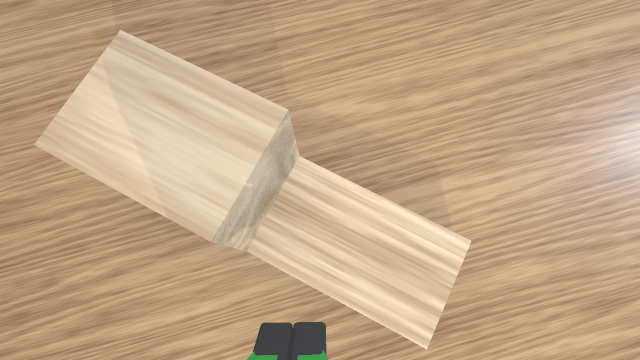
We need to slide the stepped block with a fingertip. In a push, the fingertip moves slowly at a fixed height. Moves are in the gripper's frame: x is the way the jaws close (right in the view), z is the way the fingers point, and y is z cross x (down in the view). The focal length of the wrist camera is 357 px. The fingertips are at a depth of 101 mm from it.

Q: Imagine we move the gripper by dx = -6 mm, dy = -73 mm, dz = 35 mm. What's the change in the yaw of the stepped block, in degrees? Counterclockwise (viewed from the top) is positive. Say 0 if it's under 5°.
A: 13

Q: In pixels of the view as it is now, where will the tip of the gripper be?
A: [276, 80]

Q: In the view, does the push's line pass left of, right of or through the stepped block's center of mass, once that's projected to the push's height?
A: Right of it
